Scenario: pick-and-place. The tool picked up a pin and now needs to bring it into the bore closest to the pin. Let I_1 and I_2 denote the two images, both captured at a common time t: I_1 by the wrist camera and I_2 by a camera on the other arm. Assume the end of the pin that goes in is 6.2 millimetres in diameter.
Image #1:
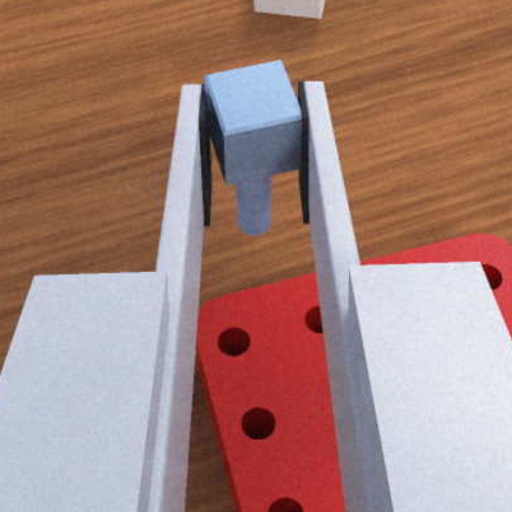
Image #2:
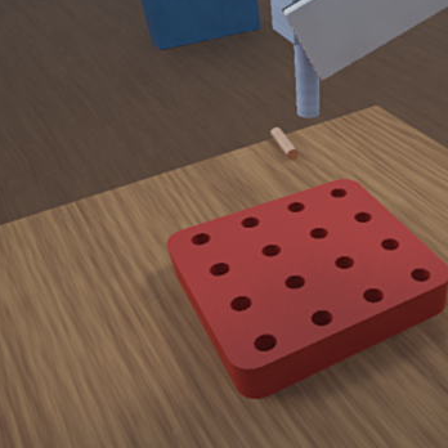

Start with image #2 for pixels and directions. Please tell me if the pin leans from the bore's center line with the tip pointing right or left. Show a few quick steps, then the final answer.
Tip at [308, 112]
10 mm back along its center line: [307, 77]
If it were straight, that would be at [305, 78]
The difference has a component of 1.5 px right
At about 3.74 px/mm, that's 1.5 / 3.74 = 0.4 mm
Its tail end leans asin(0.4 / 10) = 2° that way, so its tip points left
Final answer: Left

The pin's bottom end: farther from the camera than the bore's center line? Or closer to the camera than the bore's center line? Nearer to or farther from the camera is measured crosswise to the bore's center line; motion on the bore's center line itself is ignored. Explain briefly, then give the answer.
Image #2: tip at [308, 112], bore at [322, 317]
Image #1: tip at [253, 220], bore at [258, 423]
Let g be the gap along the axis, d the offset away from image #2's camera, and s the offset to the right in image #2
s ≈ 0.7 mm
In image #2 it looks 57.8 mm out along the axis: 0.68 g + 0.73 d = 57.8
In image #1 it looks 0.5 mm across the axis (right is positive): 0.98 d - 0.2 s = 0.5
Solving: g = 84.3 mm, d = 0.7 mm
Final answer: Farther
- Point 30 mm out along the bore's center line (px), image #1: [256, 363]
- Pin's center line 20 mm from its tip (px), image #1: [253, 153]
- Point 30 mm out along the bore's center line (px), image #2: [317, 259]
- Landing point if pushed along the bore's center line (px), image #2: [323, 316]
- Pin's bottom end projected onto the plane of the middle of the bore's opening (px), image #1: [260, 426]
